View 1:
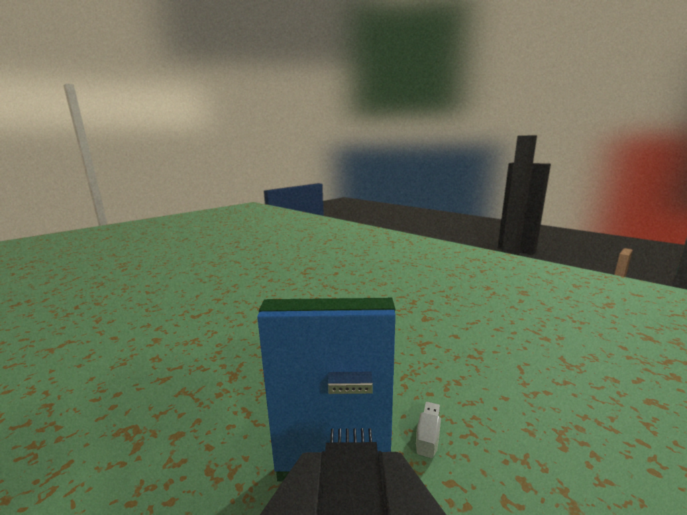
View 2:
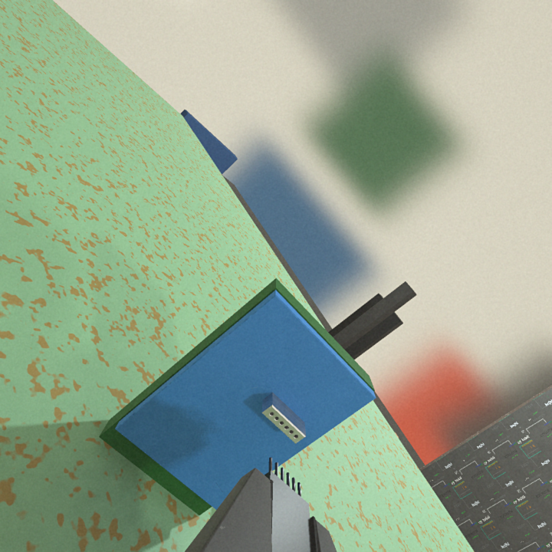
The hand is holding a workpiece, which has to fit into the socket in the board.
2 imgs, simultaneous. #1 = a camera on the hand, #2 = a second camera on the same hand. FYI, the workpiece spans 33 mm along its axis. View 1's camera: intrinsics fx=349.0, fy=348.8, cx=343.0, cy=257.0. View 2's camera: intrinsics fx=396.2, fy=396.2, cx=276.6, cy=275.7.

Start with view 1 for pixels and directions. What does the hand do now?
It's lined up and straight, so guide it straight in.
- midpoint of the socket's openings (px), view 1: (350, 389)
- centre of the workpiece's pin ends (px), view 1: (350, 429)
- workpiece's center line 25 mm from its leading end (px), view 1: (352, 502)
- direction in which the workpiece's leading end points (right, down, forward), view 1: [0.01, -0.32, 0.95]
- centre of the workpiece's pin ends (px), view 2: (284, 471)
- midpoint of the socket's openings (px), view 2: (284, 425)
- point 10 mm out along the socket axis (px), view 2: (284, 446)
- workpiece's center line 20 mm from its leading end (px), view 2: (286, 534)
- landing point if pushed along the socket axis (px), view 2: (284, 425)
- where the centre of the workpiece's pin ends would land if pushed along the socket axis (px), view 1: (350, 389)
